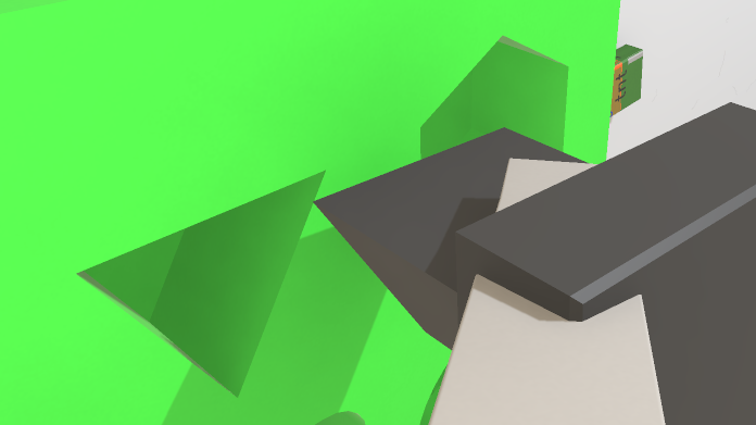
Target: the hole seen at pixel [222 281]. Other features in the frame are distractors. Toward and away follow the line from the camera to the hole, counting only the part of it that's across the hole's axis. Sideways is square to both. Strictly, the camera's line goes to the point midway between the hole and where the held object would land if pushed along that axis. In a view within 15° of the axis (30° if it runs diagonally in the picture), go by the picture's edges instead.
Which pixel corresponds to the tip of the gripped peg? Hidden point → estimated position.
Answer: [416, 219]
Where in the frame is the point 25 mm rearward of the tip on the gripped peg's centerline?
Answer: [508, 272]
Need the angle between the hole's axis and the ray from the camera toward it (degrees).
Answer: 43
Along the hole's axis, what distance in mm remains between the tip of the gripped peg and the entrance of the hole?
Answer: 10.6 mm
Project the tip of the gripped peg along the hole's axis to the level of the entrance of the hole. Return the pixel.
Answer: [379, 199]
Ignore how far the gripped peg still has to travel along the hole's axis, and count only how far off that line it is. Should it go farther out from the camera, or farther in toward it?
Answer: Farther in toward the camera, 21.1 mm.
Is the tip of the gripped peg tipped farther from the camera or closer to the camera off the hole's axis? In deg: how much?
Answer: 5° farther
